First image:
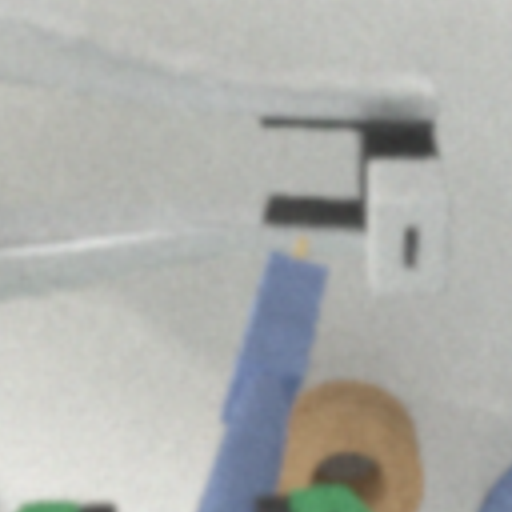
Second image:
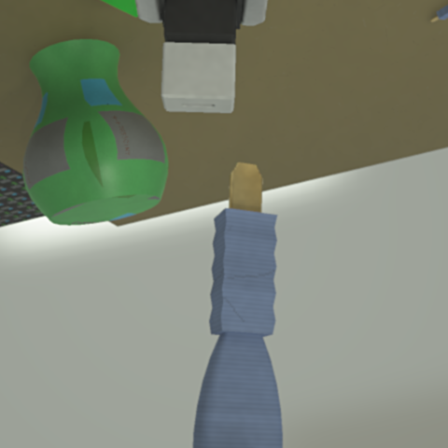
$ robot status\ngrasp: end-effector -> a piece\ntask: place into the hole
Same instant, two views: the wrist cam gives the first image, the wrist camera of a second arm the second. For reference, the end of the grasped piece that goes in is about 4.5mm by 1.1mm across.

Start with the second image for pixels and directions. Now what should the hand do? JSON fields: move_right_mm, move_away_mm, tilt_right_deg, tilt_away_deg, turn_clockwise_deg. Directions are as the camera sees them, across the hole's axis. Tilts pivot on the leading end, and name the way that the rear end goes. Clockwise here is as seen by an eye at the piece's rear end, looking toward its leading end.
{"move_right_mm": -7.1, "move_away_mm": 11.0, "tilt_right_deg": 1, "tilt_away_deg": 9, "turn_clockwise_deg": -17}
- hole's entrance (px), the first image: [411, 248]
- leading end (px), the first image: [300, 248]
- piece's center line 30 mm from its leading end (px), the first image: [245, 461]
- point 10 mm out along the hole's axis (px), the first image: [422, 303]
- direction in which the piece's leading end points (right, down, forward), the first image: [0.21, -0.31, 0.93]
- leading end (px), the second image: [246, 164]
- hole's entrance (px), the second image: [198, 105]
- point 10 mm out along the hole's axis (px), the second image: [196, 169]
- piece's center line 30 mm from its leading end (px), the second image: [239, 395]
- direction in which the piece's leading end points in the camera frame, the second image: [0.04, -0.96, 0.27]
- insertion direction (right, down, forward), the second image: [0.03, -0.99, 0.12]
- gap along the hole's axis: 11 mm
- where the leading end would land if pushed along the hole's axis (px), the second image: [248, 81]
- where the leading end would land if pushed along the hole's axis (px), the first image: [296, 187]
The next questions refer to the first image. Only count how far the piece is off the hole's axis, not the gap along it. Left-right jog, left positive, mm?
-10 mm
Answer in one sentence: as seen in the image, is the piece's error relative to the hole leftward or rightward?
Its error is leftward.
